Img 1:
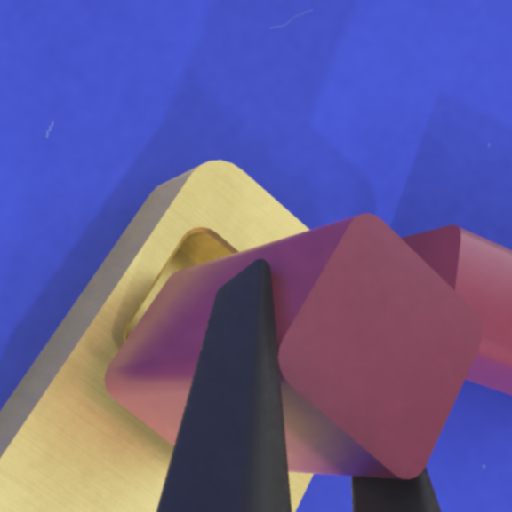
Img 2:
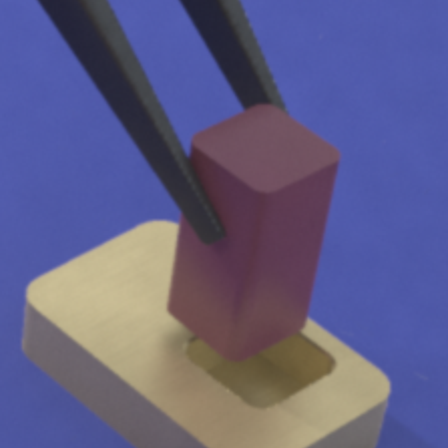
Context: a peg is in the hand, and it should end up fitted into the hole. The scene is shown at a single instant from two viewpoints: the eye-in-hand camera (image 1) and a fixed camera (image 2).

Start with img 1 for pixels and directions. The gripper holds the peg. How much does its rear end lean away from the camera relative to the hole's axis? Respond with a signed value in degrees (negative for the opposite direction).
0
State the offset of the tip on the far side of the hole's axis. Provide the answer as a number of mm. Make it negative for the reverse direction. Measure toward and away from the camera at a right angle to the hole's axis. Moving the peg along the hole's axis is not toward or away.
-10.2
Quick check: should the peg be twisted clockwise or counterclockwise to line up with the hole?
counterclockwise
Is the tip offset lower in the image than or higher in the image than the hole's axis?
Lower
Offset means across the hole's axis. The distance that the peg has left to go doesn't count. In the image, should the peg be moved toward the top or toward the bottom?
Top
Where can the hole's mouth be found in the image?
(215,325)
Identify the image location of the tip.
(195,366)
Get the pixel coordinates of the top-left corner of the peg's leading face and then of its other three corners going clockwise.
(180,261), (283,351), (211,476), (95,384)
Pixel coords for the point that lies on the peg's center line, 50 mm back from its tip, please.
(332,350)
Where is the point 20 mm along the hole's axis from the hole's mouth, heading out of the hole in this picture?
(262,317)
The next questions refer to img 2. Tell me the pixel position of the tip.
(235,315)
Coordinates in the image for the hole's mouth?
(259,356)
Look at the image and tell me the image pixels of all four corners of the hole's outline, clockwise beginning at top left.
(178,348), (258,303), (341,364), (260,411)
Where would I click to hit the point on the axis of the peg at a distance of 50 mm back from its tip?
(258,188)
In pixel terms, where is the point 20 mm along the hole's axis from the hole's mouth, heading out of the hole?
(268,307)
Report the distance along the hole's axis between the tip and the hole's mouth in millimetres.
6.4 mm
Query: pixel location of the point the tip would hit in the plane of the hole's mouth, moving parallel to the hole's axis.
(233,330)
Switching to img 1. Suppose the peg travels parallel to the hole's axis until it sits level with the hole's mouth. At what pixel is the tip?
(181,368)
